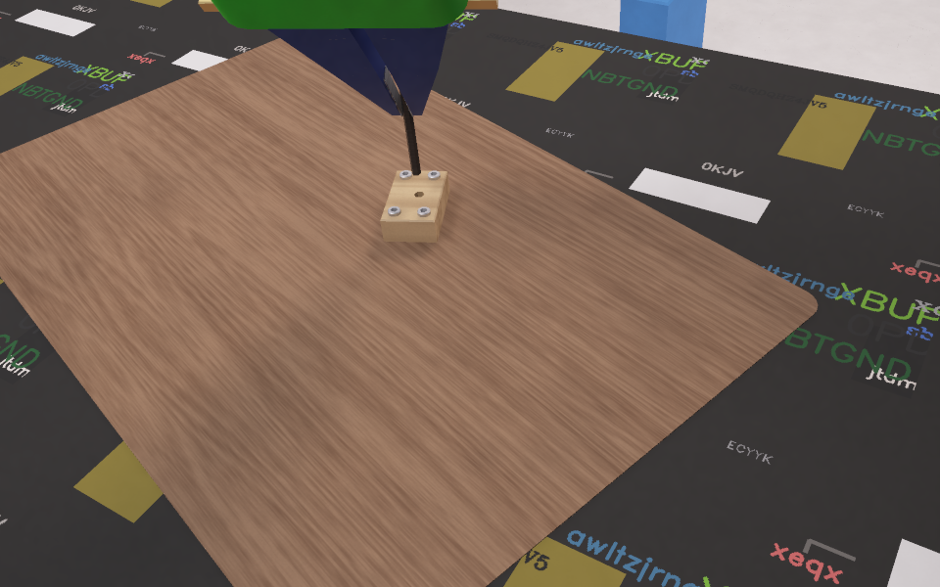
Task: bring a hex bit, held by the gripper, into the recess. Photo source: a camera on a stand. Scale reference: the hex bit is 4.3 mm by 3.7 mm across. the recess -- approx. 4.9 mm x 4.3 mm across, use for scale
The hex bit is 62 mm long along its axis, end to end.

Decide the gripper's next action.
It's lined up and straight, so guide it straight in.
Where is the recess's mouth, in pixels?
[419, 194]
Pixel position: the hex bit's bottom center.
[416, 173]
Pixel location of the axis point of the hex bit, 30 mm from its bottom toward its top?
[407, 115]
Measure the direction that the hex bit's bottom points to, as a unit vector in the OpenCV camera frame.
[0.08, 0.75, 0.66]
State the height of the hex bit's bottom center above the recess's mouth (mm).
11.3 mm
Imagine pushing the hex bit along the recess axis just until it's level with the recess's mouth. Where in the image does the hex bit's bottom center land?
[419, 194]
